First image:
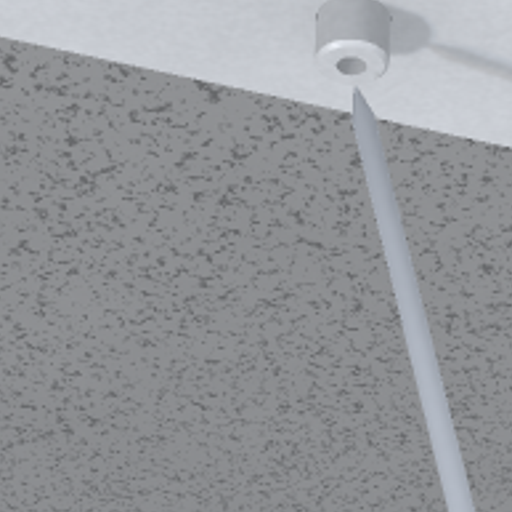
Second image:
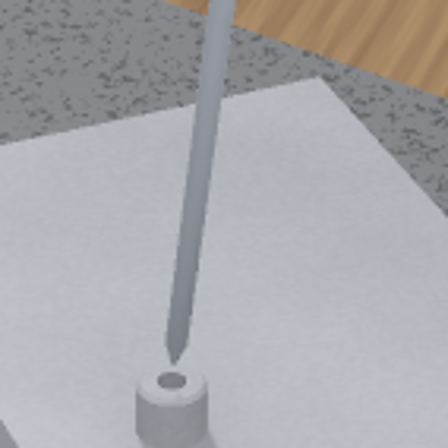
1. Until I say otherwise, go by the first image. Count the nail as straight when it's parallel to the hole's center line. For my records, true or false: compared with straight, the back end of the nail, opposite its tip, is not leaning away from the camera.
False
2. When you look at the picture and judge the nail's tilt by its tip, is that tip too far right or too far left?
The tip is too far left.
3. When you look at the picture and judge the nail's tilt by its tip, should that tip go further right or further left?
The tip should go further right.
